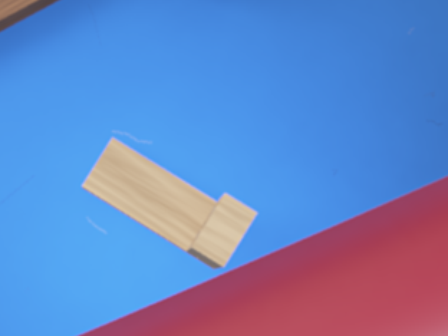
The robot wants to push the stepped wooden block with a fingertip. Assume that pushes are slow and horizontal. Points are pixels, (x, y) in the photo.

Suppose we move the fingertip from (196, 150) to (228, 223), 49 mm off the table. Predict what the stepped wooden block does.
It slides, and turns clockwise by about 30° (seen from above).
